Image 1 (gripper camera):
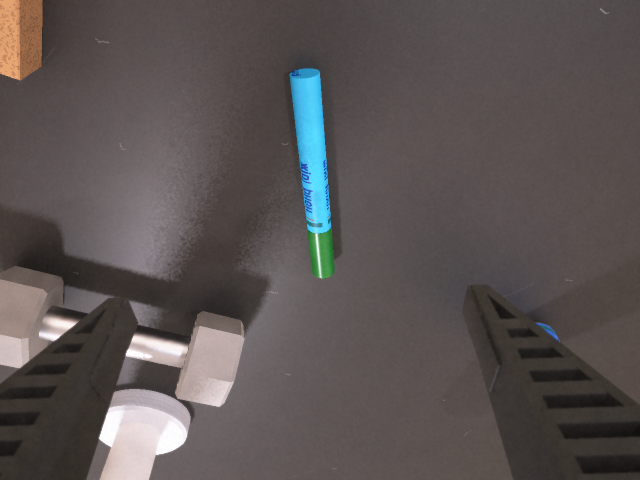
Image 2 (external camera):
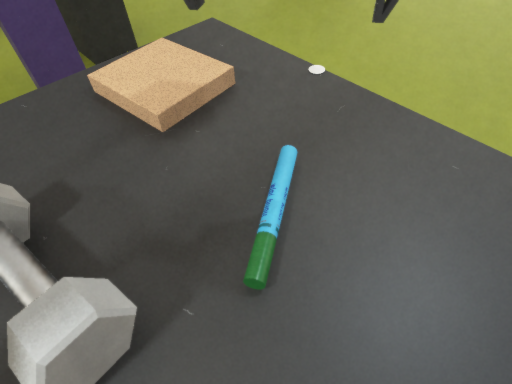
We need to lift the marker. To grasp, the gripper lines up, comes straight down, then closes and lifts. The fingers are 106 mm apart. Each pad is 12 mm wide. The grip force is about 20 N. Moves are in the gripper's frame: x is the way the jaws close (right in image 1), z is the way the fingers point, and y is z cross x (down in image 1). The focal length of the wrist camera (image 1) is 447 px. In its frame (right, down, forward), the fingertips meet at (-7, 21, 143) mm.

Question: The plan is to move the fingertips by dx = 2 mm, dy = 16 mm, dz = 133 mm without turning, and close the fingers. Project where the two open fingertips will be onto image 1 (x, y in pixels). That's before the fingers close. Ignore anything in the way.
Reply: (218, 157) and (402, 150)

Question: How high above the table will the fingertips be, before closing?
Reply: 14 mm

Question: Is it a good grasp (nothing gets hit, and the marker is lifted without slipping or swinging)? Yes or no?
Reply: No

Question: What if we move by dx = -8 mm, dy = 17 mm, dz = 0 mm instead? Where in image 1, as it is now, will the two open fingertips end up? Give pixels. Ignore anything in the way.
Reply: (124, 345) and (432, 334)

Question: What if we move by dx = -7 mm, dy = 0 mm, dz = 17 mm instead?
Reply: (129, 274) and (431, 263)

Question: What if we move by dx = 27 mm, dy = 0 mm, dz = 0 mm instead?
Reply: (217, 307) and (550, 295)

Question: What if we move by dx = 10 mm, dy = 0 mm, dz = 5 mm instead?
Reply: (168, 298) and (491, 286)
